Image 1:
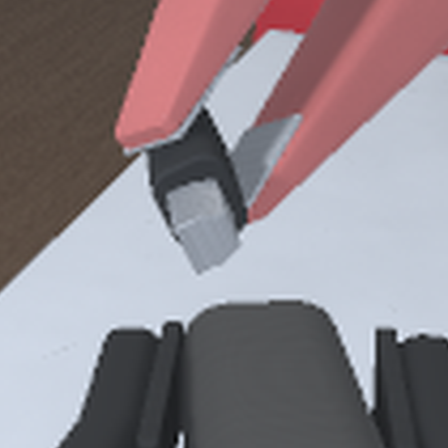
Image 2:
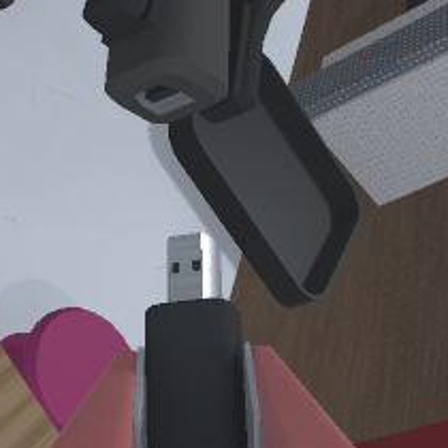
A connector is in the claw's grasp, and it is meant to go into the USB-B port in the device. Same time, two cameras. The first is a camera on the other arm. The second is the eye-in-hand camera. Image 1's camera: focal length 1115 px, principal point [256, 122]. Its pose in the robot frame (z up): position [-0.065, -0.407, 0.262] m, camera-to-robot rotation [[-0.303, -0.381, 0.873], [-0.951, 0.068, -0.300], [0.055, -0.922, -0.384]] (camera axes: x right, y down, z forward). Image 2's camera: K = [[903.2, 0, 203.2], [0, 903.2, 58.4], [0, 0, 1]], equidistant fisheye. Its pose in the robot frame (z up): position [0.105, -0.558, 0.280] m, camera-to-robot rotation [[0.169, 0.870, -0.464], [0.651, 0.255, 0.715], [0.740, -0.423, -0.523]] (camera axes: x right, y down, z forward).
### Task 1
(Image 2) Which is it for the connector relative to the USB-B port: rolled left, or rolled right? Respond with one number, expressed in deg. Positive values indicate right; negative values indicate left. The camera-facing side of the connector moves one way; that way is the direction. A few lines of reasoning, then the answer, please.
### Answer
Across its tip, its midline runs from [168, 245] to [214, 238]
Matched to the USB-B port, that would run from [173, 248] to [209, 235]
So it's rolled about 25° right
Answer: +25

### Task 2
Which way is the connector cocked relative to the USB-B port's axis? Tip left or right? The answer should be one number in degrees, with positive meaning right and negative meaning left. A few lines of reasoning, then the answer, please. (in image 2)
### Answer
Tip at [191, 241]
30 mm back along its center line: [196, 419]
If it were straight, that would be at [185, 420]
The difference has a component of 11.1 px right
At about 6.53 px/mm, that's 11.1 / 6.53 = 1.7 mm
Its back end leans asin(1.7 / 30) = 3° that way, so its tip points left
Answer: -3
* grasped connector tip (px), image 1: [209, 242]
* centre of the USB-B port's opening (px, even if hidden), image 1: [262, 374]
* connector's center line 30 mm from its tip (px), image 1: [189, 158]
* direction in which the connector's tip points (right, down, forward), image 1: [0.14, 0.35, -0.92]
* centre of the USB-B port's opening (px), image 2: [162, 99]
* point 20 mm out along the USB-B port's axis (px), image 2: [156, 201]
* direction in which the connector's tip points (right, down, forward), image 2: [-0.03, -0.83, 0.56]
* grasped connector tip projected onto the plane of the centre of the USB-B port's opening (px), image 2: [196, 99]
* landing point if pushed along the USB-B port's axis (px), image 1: [229, 339]

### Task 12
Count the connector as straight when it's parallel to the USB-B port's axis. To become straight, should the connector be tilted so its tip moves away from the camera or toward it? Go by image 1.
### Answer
It should be tilted so its tip moves toward the camera.

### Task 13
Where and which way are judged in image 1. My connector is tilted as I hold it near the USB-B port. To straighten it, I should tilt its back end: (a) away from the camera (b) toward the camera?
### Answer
a
